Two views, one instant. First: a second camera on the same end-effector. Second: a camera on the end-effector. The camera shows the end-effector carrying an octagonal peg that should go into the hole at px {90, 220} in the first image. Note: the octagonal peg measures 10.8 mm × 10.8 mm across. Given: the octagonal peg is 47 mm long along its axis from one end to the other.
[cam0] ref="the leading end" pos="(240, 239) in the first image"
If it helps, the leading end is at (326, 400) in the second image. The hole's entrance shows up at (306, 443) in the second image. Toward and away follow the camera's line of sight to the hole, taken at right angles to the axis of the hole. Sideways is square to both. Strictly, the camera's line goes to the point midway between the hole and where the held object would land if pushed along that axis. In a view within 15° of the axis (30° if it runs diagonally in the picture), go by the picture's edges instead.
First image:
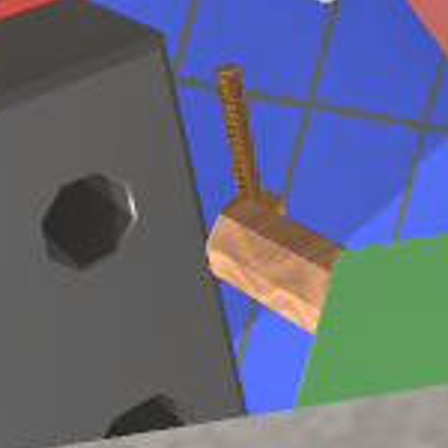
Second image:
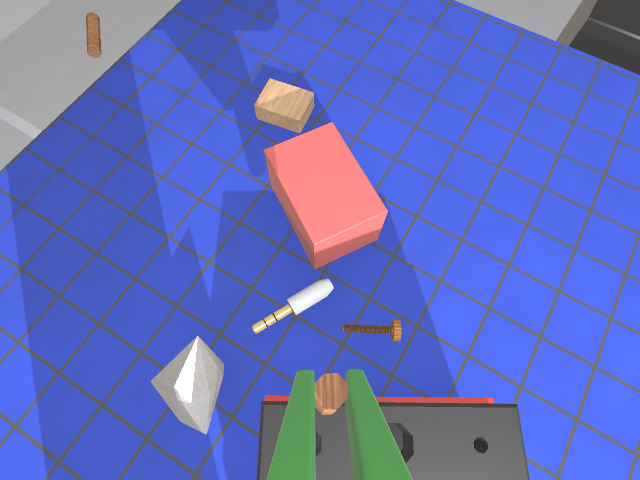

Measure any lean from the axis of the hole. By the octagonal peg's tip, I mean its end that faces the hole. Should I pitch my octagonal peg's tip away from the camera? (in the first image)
Yes.
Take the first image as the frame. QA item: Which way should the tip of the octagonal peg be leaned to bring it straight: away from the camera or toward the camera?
The tip should be leaned 3° away from the camera.
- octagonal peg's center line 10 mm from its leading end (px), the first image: (282, 262)
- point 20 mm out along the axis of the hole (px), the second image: (305, 448)
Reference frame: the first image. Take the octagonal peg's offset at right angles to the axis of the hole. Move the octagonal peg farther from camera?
No
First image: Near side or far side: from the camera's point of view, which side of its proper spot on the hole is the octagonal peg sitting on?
Far side
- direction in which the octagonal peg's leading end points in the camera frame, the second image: [-0.02, 0.43, 0.90]
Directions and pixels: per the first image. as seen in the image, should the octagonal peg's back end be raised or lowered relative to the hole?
it should be lowered.
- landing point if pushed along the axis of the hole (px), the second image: (326, 400)
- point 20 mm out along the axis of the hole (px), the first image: (155, 273)
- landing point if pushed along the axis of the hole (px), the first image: (213, 221)
